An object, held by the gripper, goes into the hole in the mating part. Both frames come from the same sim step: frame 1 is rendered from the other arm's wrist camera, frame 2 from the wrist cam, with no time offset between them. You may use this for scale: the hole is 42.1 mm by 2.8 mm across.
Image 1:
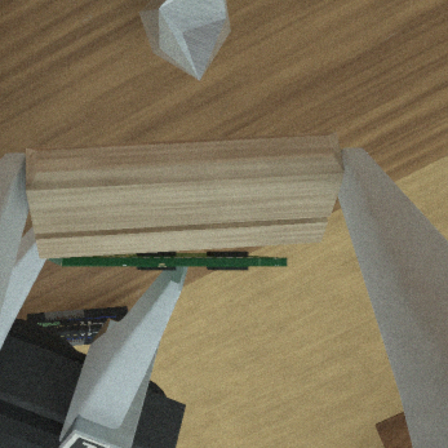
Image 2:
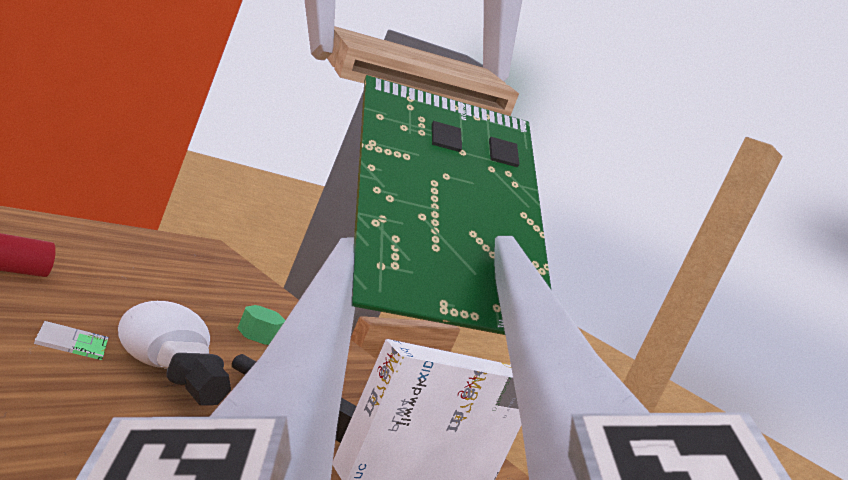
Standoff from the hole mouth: 11.7 mm
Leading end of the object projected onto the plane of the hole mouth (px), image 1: [179, 231]
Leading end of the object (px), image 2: [449, 100]
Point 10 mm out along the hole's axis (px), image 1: [177, 257]
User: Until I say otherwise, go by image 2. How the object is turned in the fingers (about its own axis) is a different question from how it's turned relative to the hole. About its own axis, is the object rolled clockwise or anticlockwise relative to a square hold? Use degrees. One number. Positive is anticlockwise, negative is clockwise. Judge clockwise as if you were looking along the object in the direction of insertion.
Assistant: -22
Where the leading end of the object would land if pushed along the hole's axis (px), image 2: [433, 85]
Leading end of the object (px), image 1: [177, 262]
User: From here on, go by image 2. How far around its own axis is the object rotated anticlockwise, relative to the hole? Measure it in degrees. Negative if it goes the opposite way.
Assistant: 2
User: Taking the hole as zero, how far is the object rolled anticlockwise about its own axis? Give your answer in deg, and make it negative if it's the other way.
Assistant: 2
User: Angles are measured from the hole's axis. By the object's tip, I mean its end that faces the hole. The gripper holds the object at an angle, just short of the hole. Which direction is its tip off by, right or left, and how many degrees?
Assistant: Right, 15 degrees
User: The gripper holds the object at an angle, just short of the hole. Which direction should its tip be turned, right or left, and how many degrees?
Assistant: Left, 15 degrees
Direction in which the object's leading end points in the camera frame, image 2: [0.00, -0.81, 0.59]
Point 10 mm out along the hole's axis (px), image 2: [446, 98]
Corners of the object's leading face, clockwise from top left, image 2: [367, 74], [528, 120], [525, 125], [364, 79]
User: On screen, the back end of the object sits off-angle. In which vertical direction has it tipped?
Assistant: Down
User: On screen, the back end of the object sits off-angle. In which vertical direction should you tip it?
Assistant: Up
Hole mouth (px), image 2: [433, 85]
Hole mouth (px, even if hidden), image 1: [179, 230]
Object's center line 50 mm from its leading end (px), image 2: [456, 281]
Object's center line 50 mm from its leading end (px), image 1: [136, 256]
